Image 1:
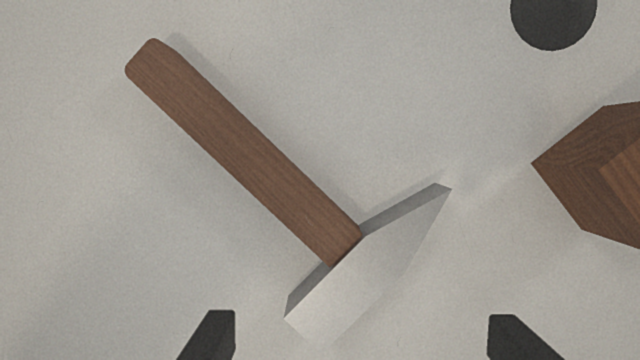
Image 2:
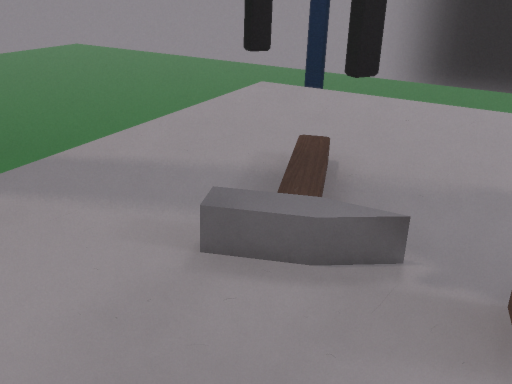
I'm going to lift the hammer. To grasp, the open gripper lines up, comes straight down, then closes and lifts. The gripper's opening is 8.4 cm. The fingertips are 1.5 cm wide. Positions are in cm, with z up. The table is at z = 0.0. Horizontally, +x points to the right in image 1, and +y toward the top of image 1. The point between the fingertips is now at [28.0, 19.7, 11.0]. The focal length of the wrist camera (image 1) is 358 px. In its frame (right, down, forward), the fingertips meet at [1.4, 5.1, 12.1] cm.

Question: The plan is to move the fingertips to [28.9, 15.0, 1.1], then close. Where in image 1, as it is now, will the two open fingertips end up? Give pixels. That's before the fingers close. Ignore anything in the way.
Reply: [289, 319] and [423, 321]

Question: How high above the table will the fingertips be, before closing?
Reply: 1.1 cm

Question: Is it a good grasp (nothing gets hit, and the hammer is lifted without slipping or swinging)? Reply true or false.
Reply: false
